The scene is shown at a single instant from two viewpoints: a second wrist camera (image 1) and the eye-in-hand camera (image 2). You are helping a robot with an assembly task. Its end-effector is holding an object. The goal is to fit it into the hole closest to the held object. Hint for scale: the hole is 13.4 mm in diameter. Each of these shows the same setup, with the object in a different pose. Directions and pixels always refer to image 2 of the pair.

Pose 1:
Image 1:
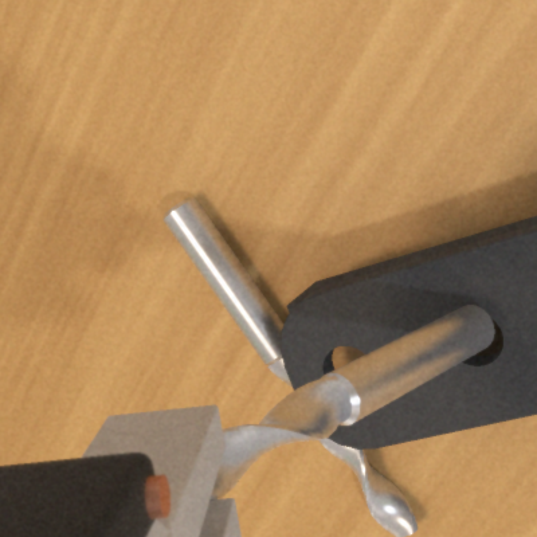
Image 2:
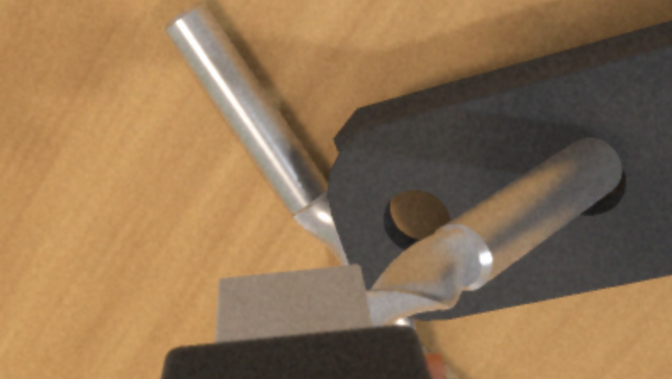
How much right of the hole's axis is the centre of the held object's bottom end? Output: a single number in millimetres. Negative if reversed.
0.7

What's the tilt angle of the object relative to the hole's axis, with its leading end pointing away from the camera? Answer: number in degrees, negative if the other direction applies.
-2

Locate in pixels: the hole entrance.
[588, 181]

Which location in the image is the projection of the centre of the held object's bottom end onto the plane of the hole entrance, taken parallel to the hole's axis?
[596, 157]

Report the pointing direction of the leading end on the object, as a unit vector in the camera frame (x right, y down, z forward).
[0.63, -0.29, 0.72]

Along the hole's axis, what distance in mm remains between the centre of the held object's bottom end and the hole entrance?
3.9 mm

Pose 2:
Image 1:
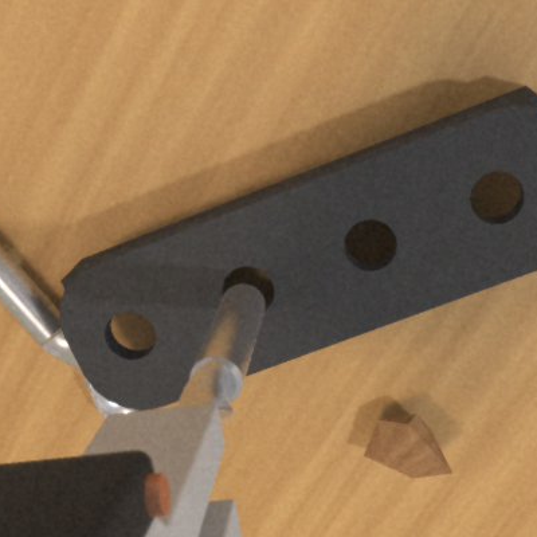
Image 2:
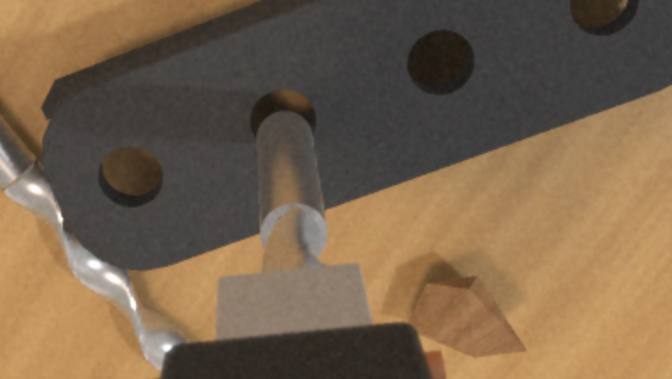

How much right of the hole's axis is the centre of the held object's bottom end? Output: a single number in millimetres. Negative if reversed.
0.0

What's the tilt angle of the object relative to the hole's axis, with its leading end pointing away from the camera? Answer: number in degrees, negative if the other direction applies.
0

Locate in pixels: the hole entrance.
[283, 121]

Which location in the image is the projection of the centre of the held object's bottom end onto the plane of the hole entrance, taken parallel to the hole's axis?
[283, 121]

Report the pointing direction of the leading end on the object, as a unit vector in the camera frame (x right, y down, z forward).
[0.01, -0.34, 0.94]

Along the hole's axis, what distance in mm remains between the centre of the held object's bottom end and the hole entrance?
9.3 mm

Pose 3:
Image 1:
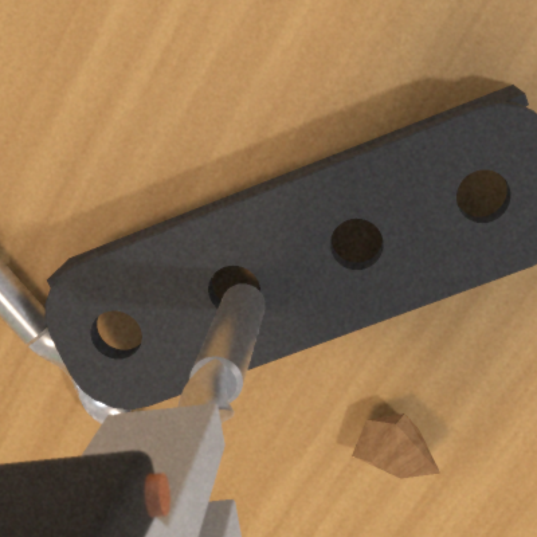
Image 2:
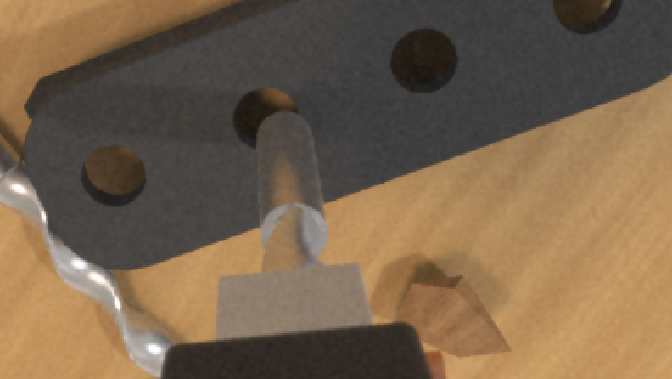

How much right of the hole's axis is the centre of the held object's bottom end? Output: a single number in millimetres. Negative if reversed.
3.4

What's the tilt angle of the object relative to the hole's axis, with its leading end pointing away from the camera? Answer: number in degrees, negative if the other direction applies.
0

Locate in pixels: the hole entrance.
[266, 119]

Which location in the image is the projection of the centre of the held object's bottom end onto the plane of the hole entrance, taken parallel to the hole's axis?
[283, 122]

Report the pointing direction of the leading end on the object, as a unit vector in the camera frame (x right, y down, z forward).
[0.01, -0.34, 0.94]

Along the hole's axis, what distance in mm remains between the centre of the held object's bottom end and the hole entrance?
8.6 mm

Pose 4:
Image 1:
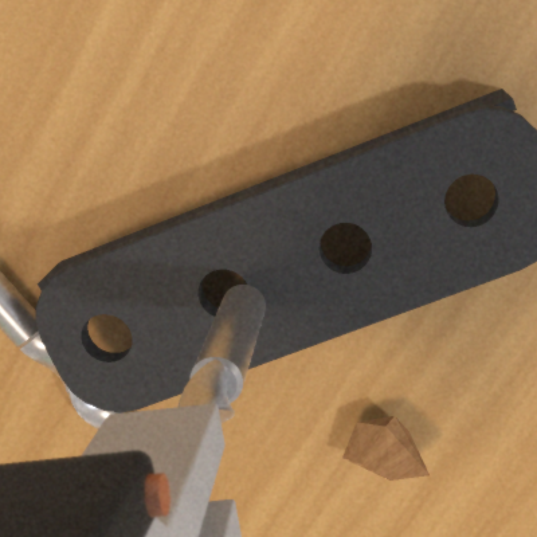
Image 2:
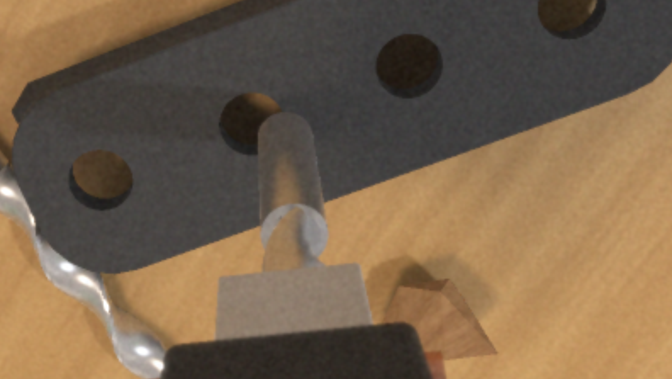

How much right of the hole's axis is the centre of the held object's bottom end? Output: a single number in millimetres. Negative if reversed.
6.4

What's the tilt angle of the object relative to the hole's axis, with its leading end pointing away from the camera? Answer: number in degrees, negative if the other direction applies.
0

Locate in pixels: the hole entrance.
[252, 124]

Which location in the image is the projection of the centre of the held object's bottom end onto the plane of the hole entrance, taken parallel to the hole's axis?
[283, 121]

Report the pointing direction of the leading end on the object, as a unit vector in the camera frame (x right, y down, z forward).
[0.01, -0.34, 0.94]

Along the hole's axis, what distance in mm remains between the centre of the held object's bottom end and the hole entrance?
9.5 mm

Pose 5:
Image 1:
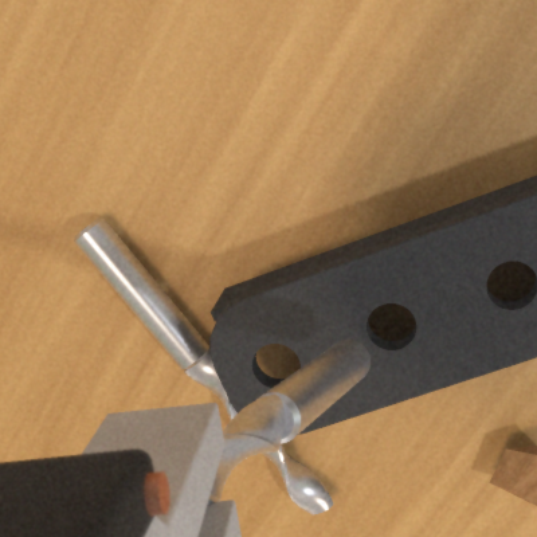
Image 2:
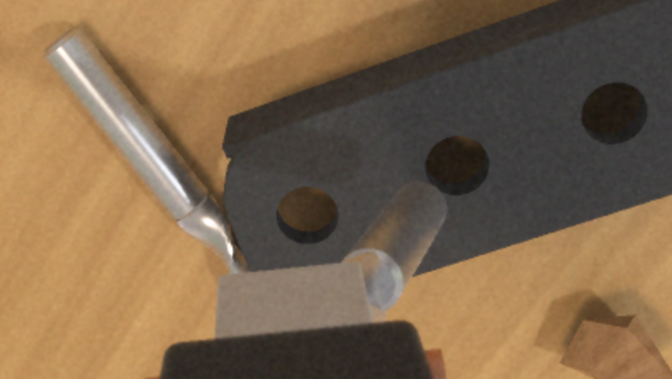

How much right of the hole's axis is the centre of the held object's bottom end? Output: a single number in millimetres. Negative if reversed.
-9.1

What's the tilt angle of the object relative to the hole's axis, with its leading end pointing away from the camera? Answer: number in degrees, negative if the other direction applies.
11

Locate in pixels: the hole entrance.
[457, 165]

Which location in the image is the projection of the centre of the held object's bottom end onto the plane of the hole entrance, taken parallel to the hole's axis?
[412, 168]

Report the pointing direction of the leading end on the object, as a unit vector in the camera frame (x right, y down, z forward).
[0.31, -0.21, 0.93]

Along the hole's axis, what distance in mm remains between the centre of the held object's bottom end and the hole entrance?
21.4 mm
